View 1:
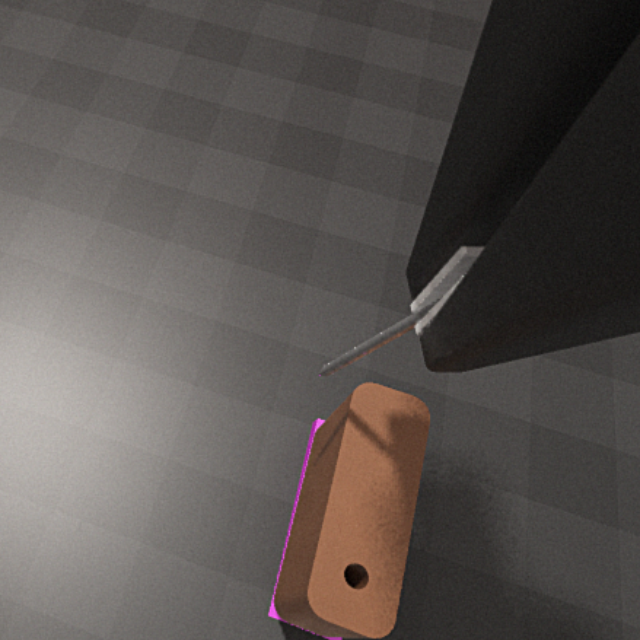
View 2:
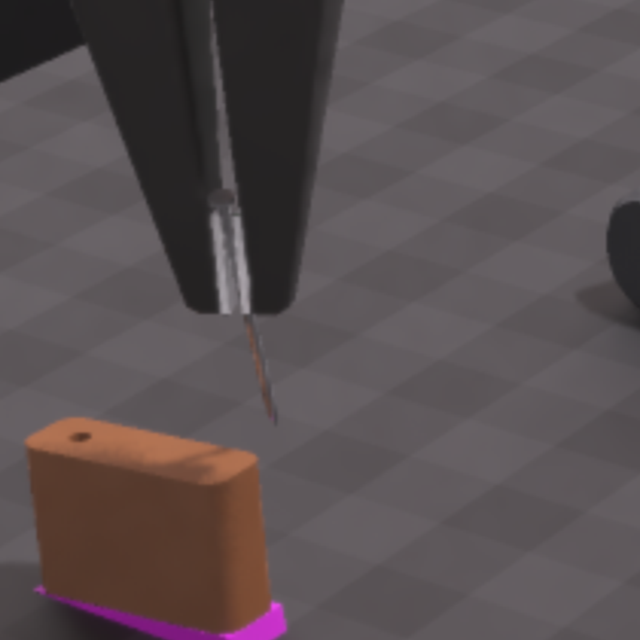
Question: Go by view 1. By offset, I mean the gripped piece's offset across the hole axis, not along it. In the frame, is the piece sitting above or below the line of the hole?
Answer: Above
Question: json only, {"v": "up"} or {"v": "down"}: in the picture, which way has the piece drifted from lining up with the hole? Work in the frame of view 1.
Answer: {"v": "up"}
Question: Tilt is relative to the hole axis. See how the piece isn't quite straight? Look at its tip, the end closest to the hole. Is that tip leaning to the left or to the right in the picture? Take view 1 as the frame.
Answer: Left
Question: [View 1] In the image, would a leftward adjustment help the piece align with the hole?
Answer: No
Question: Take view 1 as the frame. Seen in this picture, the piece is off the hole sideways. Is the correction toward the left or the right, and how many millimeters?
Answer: Toward the right, 2.6 mm
